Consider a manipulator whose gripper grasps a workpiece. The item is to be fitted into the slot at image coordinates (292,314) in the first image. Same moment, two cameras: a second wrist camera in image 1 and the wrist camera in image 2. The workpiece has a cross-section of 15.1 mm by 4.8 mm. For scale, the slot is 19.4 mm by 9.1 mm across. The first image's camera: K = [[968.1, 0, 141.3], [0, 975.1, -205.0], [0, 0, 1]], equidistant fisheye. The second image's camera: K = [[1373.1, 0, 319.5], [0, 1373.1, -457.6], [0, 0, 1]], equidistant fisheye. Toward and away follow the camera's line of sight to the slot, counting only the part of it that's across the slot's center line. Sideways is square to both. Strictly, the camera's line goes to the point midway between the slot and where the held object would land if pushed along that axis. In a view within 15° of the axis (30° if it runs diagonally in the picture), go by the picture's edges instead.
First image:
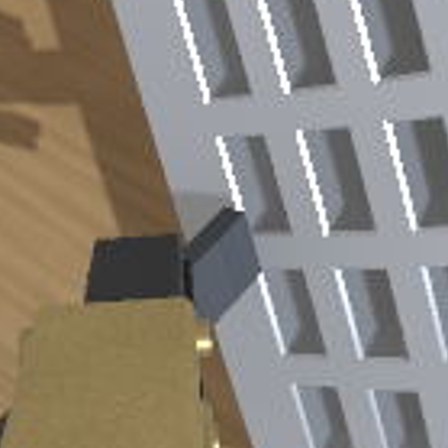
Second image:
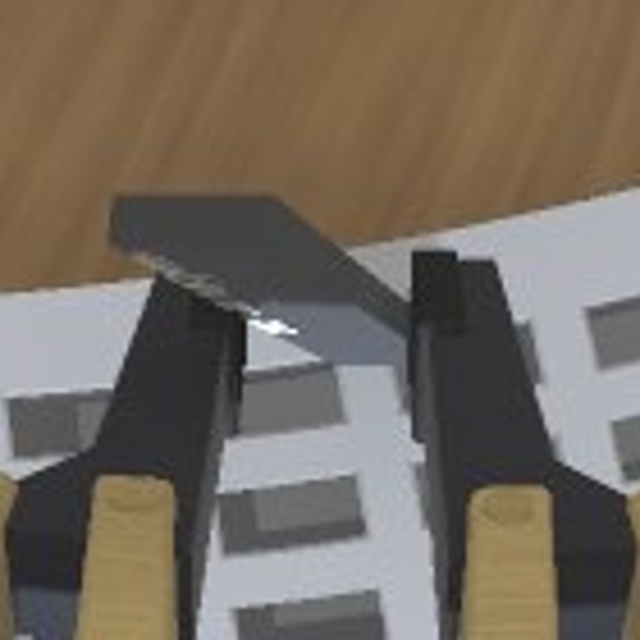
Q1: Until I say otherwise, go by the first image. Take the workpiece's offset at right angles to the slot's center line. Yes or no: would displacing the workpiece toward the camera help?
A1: No

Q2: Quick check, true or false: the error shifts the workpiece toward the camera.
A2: True

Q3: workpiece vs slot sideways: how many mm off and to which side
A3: 17 mm, left

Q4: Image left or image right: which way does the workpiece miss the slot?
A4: Image left

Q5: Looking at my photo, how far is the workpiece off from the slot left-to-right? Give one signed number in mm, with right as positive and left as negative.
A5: -17 mm

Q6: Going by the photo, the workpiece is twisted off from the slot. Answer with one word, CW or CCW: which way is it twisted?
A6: CW

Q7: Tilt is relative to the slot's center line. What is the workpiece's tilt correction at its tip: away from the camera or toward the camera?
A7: The tip needs 13° away from the camera.
